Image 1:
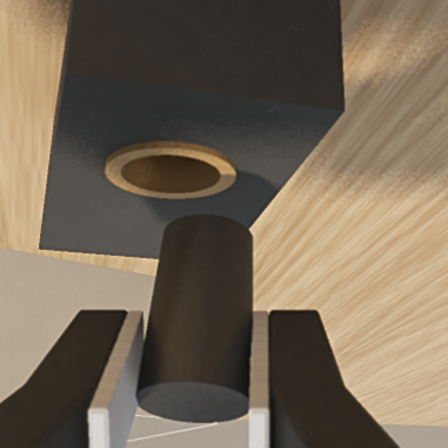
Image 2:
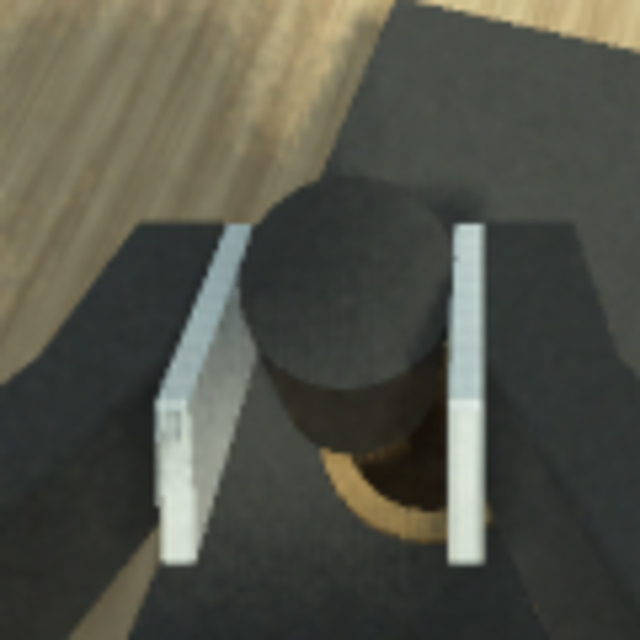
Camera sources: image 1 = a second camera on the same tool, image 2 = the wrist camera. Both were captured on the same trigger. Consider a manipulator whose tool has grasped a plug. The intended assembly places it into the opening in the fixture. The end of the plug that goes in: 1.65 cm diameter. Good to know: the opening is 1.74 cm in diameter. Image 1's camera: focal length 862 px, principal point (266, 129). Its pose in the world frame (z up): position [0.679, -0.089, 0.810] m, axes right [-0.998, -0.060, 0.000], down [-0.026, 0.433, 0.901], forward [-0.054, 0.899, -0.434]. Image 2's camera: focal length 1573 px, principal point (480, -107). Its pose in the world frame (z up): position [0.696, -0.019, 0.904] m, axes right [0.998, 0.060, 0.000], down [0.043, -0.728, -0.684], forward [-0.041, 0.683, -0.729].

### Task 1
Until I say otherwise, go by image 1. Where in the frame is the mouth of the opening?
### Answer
(171, 175)

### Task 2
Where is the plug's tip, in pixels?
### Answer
(208, 238)

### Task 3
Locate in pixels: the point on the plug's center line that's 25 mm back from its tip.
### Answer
(195, 383)

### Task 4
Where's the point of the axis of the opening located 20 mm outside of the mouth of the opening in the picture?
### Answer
(165, 288)

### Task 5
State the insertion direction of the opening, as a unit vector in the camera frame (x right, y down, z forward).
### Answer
[0.00, -0.90, 0.43]

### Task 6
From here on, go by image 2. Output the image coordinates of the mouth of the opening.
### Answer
(432, 425)

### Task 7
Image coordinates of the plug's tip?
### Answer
(358, 372)

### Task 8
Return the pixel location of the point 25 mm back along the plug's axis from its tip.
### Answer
(349, 290)

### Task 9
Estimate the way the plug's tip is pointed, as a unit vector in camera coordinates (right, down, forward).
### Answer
[-0.04, 0.53, 0.85]

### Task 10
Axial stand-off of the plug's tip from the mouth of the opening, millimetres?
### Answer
11.4 mm

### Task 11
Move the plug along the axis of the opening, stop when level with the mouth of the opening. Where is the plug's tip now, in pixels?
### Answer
(364, 425)

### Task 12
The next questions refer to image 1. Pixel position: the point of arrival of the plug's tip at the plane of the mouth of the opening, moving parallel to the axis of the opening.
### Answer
(210, 175)

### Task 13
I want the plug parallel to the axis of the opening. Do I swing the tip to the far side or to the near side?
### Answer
near side

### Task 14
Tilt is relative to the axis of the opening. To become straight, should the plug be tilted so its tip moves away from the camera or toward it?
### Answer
It should be tilted so its tip moves toward the camera.
